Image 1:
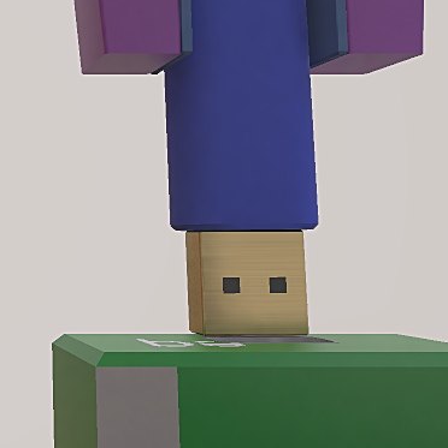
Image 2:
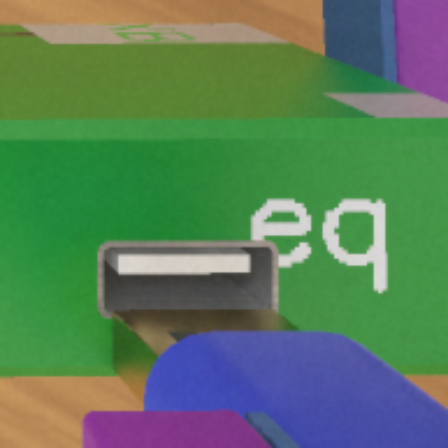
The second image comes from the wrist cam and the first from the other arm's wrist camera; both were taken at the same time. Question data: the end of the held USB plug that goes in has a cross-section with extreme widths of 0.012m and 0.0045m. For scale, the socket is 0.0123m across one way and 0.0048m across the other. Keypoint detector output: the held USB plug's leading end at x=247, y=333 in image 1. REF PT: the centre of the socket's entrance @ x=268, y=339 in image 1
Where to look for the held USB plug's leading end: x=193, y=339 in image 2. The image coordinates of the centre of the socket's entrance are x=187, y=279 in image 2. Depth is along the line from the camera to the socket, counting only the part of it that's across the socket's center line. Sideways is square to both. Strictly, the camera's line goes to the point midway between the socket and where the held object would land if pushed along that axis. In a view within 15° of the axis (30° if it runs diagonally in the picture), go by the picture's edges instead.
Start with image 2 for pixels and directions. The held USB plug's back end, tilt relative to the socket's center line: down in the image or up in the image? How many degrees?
0 deg

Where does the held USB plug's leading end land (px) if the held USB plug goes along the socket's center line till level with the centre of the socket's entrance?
x=192, y=338

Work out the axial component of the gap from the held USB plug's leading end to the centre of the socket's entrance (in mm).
0 mm

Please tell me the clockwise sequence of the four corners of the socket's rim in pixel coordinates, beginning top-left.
x=103, y=247, x=272, y=246, x=272, y=312, x=103, y=312

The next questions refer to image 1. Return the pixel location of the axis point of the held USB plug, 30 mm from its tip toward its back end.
x=235, y=78

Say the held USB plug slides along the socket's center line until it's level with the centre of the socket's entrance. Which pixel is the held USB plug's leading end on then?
x=247, y=335

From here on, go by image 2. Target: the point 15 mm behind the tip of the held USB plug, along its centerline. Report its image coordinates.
x=282, y=424

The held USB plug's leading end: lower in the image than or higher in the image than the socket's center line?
Lower

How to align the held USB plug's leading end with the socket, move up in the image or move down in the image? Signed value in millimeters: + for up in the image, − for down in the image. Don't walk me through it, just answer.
4

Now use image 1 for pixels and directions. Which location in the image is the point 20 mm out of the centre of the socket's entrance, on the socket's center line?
x=260, y=159
